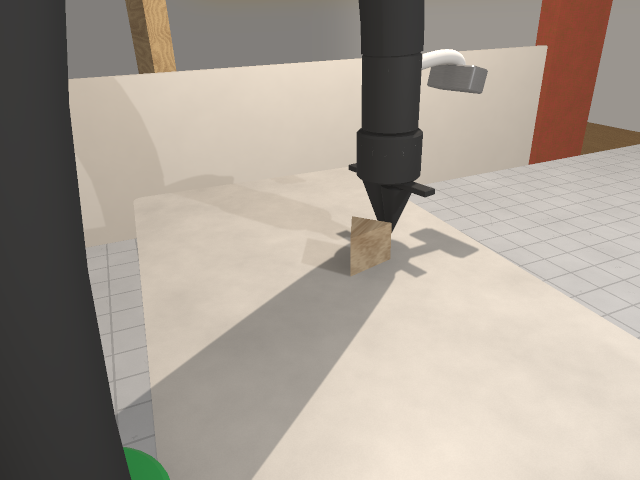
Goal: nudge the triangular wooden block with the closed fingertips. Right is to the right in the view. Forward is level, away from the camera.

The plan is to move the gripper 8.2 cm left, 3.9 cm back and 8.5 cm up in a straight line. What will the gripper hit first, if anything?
Nothing
